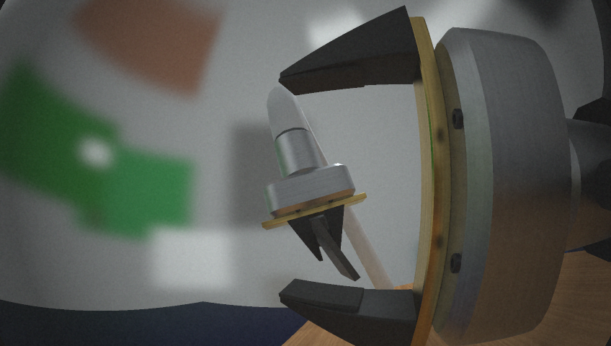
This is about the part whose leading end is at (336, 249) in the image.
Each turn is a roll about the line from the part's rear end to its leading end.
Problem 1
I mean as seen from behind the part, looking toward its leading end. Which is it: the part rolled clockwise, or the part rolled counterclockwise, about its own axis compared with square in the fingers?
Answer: clockwise
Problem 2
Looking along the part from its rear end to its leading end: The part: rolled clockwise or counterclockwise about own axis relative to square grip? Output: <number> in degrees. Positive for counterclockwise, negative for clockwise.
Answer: -18
